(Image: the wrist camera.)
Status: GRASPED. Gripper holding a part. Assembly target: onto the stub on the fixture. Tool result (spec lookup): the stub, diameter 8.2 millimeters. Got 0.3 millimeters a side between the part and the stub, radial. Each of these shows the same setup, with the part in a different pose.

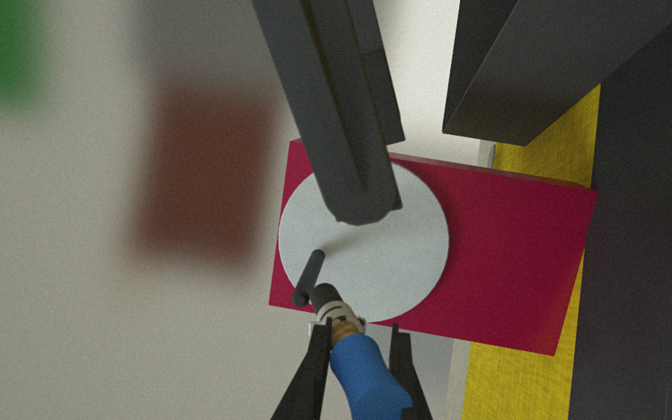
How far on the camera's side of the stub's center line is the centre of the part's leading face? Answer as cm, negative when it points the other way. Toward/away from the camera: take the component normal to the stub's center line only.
0.66
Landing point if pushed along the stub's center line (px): (324, 294)

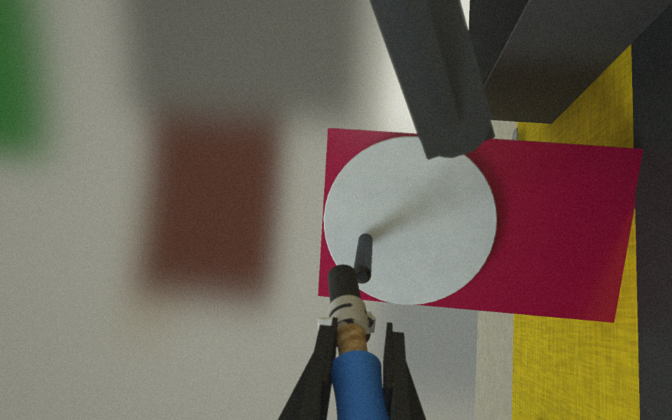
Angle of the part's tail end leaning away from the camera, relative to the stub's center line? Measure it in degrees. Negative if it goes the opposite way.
18
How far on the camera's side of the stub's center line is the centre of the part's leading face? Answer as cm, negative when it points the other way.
0.02
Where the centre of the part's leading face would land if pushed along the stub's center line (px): (342, 272)

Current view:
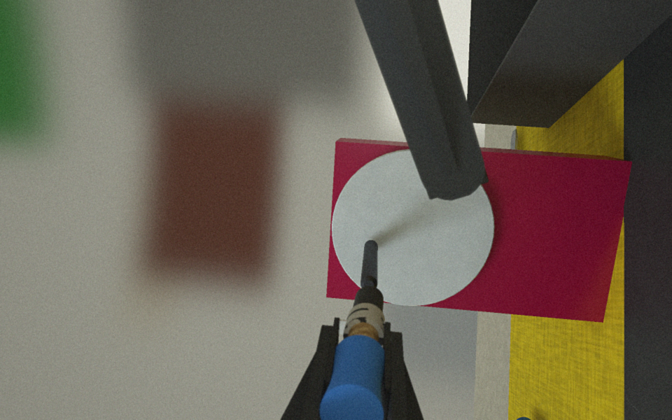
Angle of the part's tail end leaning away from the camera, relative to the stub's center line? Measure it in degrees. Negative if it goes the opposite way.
0
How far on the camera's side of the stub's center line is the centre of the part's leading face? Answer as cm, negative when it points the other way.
0.12
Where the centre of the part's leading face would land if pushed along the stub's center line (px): (370, 282)

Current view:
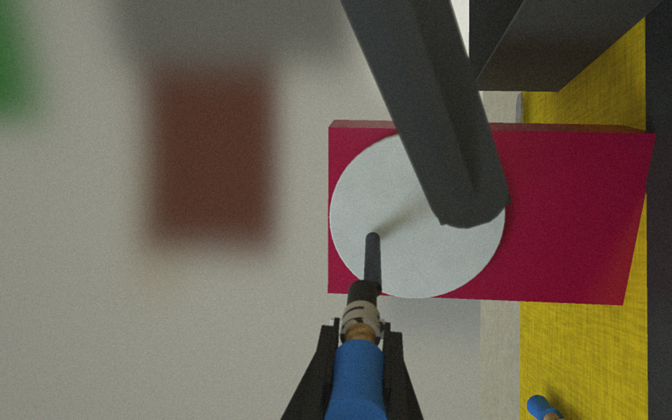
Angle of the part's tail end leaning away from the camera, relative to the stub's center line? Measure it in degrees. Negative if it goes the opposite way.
0
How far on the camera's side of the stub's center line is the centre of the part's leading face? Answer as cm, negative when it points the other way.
0.00
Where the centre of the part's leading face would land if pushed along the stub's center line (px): (362, 290)

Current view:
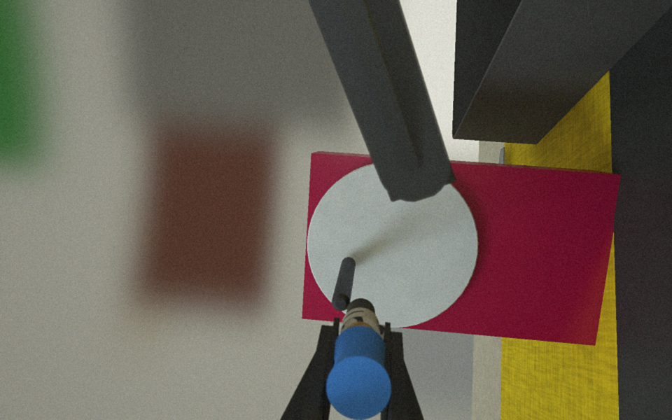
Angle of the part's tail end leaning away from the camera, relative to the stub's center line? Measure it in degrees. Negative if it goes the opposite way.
-6
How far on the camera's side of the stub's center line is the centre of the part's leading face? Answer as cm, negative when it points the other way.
-0.18
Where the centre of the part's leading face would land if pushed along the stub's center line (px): (361, 310)

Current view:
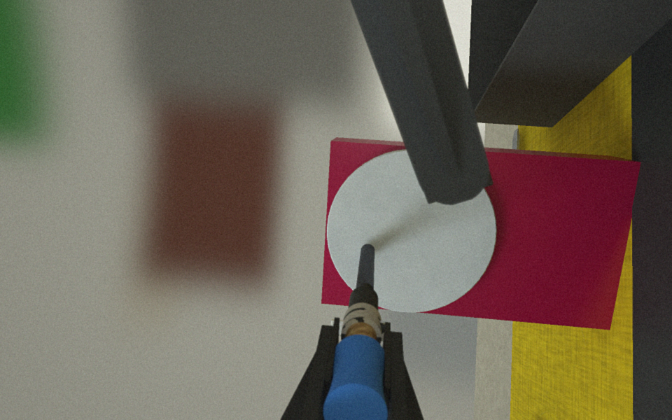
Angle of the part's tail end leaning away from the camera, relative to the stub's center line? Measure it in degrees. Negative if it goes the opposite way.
0
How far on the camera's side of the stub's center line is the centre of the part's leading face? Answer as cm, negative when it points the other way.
0.00
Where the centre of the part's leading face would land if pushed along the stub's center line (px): (364, 292)

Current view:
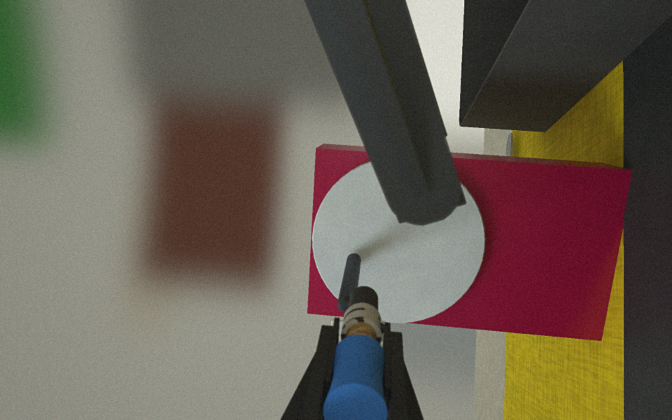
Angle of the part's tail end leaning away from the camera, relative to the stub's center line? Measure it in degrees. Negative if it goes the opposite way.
0
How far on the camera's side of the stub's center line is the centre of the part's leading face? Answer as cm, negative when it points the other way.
0.44
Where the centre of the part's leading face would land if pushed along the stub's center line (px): (364, 298)

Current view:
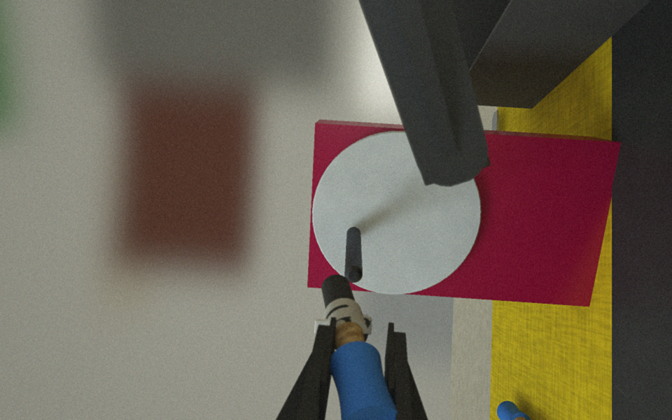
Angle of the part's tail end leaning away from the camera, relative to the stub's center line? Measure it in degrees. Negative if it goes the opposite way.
6
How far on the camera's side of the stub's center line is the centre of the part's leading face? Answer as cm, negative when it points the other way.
-0.19
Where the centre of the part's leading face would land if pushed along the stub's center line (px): (336, 278)
